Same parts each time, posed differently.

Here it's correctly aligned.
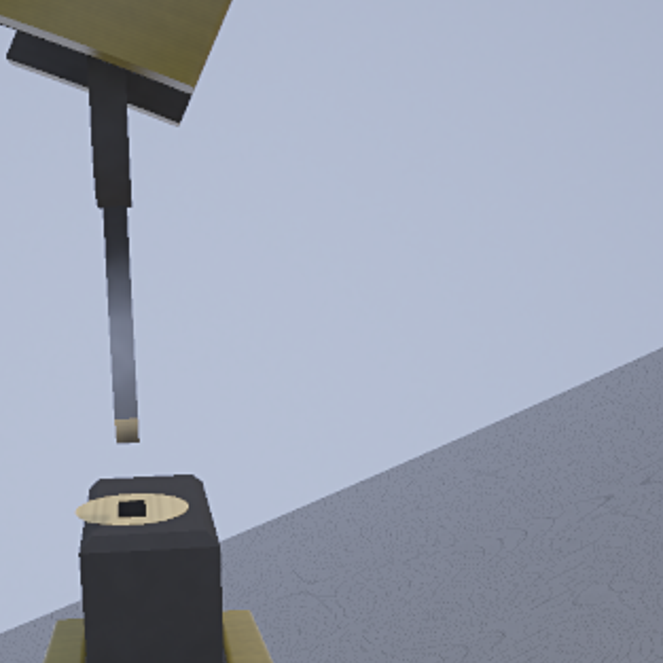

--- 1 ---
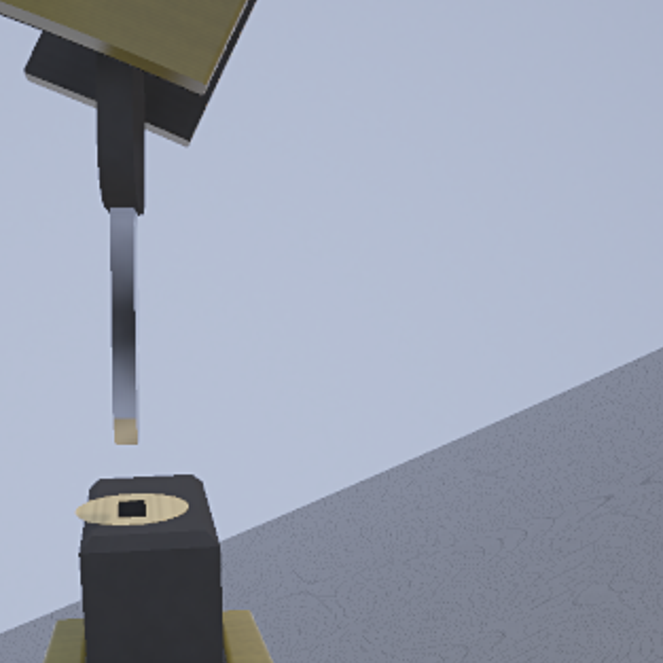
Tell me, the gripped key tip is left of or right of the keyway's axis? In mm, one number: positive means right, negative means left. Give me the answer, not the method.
0

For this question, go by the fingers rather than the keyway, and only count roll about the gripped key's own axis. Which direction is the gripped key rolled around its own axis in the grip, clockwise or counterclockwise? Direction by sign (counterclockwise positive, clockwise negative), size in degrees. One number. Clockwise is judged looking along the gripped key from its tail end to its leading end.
-4

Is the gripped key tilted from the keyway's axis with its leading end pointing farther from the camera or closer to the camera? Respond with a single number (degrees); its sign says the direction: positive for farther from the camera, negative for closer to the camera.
-5

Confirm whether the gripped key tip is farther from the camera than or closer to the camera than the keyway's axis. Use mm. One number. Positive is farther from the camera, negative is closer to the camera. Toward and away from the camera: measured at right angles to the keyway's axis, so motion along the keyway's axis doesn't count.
0

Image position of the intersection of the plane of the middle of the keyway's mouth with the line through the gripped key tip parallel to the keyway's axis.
(130, 508)

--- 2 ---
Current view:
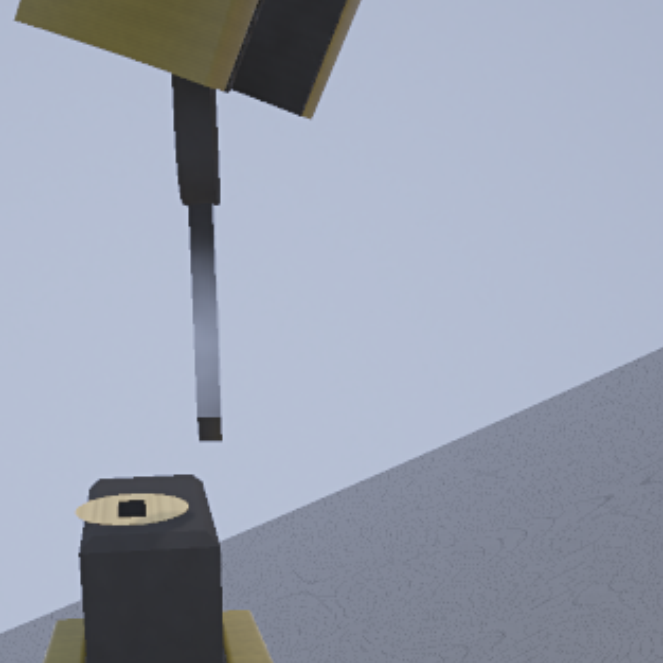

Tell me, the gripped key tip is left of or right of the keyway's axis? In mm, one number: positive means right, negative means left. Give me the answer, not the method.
9

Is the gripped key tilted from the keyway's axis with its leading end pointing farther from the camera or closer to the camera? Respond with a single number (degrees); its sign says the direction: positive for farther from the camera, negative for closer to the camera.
0

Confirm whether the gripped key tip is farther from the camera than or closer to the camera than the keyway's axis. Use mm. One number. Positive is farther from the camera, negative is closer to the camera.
0

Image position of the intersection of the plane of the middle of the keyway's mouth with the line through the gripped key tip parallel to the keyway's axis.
(213, 505)

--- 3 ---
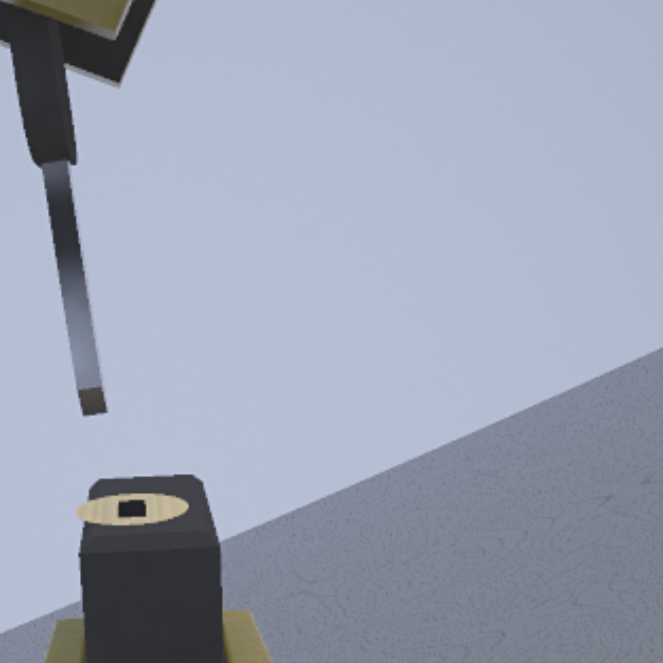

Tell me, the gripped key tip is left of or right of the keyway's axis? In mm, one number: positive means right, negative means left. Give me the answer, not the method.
-3

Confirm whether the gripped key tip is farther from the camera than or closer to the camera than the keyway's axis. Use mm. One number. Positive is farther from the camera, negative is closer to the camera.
-7

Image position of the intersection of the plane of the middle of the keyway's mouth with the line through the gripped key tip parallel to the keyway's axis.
(103, 528)

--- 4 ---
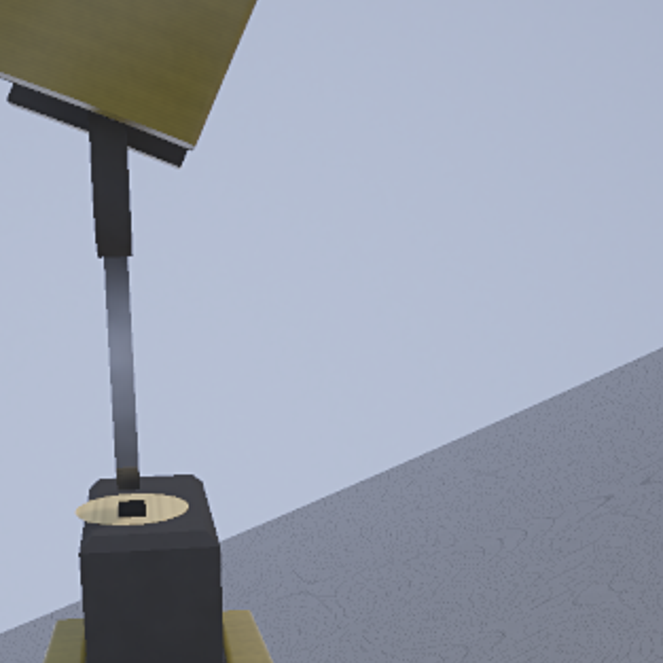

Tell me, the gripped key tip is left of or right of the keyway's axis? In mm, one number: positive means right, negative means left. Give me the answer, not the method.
0

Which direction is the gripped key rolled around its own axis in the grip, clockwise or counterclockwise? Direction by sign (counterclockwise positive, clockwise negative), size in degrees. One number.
0

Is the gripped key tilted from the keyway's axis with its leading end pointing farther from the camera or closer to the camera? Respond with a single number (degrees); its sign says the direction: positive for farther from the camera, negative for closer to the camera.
0

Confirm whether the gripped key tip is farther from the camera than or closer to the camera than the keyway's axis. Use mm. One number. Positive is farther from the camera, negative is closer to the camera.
0

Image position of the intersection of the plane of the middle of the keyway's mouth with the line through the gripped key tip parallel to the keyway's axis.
(130, 508)

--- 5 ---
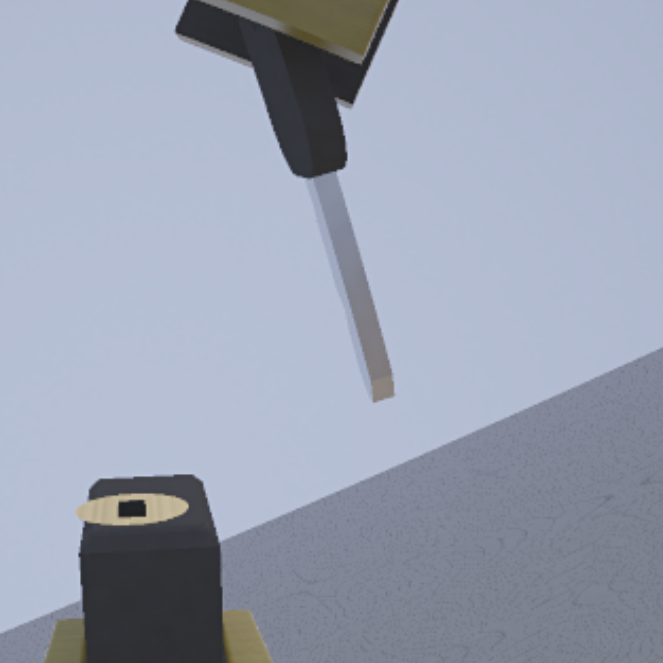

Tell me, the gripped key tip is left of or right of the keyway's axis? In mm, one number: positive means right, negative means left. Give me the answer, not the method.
27

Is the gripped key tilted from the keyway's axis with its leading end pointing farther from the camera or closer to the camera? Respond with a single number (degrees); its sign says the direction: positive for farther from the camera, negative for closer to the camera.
7

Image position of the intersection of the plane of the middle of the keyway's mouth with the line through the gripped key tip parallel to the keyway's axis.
(381, 497)

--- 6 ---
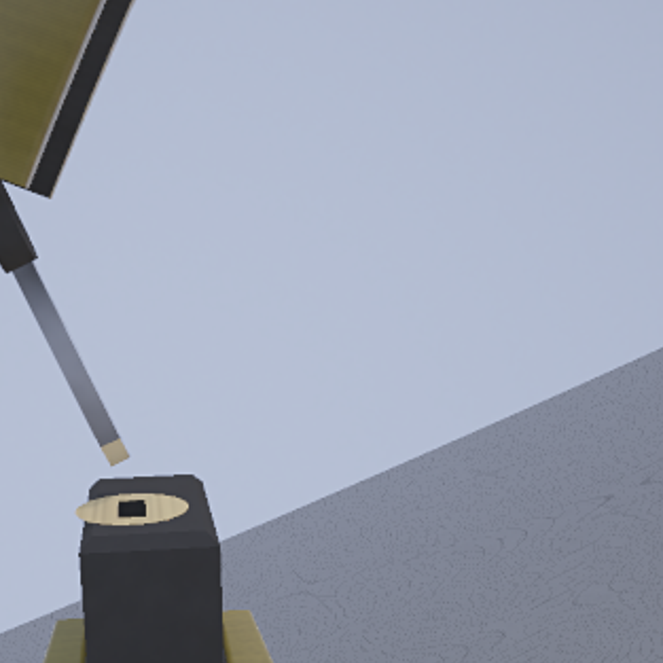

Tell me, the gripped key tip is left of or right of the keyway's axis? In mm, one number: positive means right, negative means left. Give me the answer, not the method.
-1

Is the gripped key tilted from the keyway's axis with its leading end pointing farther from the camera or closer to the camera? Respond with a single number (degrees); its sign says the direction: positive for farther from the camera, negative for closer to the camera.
1

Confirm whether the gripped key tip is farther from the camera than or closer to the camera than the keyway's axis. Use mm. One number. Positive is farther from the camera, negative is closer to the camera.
8

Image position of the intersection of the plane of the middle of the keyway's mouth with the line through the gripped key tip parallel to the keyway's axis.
(122, 491)

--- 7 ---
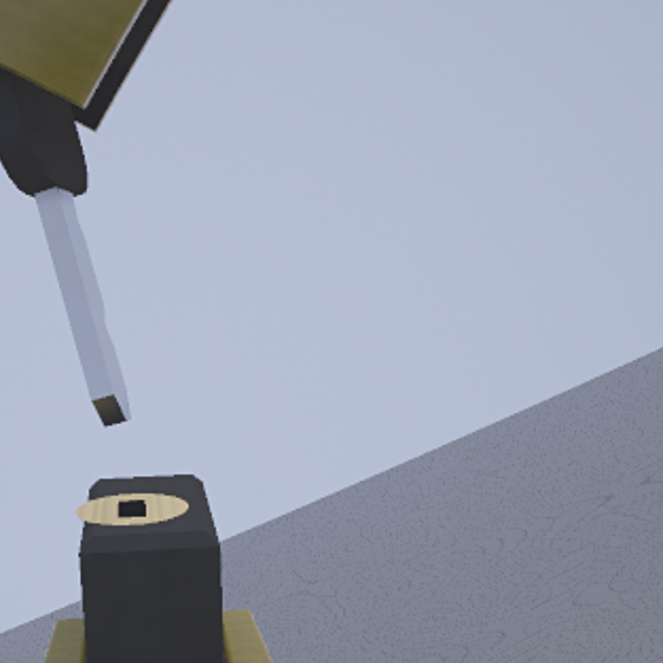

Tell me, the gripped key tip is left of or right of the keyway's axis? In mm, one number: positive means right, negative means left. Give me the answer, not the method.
-1

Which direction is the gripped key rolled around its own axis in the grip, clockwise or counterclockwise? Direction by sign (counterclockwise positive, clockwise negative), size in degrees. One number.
-11

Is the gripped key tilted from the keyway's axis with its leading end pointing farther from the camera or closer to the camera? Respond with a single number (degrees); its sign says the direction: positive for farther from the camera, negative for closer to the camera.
-8

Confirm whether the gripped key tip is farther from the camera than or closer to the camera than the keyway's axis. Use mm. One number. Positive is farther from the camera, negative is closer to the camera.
-3

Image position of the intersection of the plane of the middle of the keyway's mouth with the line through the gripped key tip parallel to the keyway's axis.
(123, 517)
